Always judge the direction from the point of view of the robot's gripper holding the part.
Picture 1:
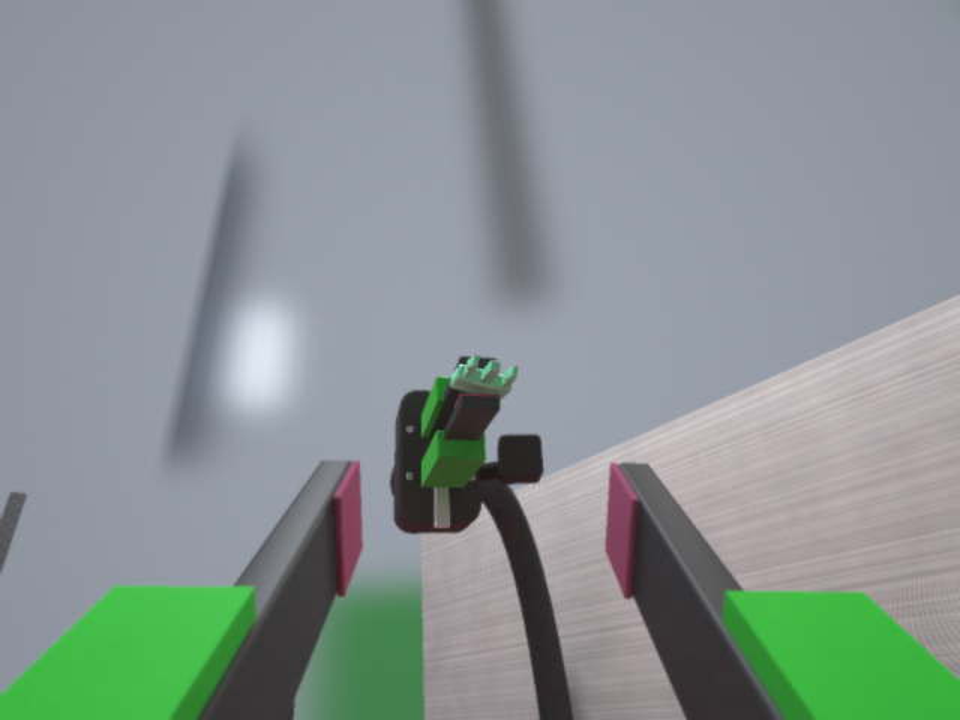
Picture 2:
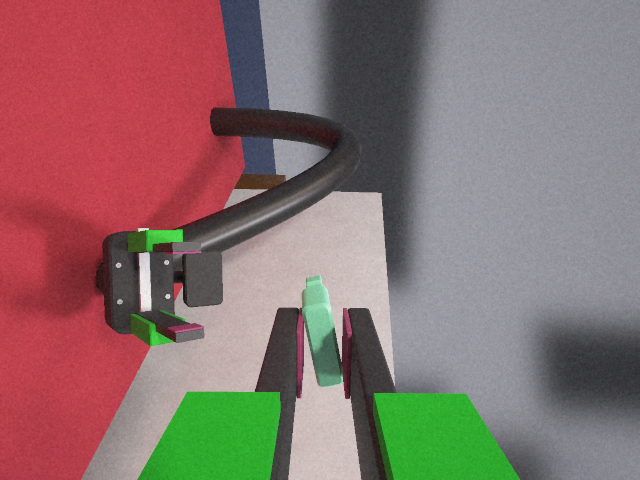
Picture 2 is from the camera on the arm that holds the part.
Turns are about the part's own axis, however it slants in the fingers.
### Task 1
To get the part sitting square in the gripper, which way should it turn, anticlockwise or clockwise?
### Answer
clockwise
